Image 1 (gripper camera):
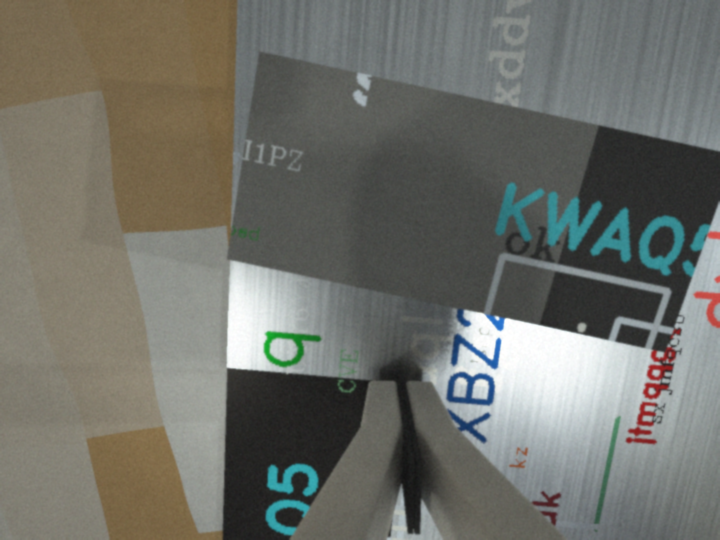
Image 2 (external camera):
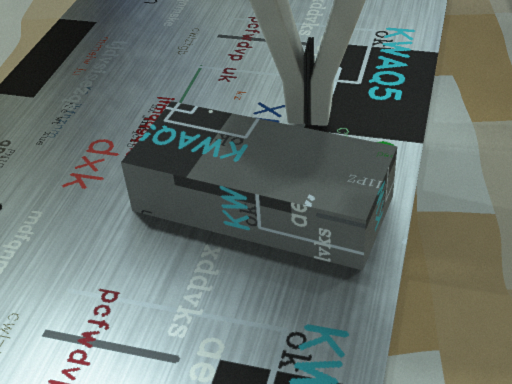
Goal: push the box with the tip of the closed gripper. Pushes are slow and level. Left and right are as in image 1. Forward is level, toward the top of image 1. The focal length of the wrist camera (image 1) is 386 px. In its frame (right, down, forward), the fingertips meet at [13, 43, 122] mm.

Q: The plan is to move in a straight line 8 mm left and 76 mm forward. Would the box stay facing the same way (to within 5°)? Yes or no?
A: No
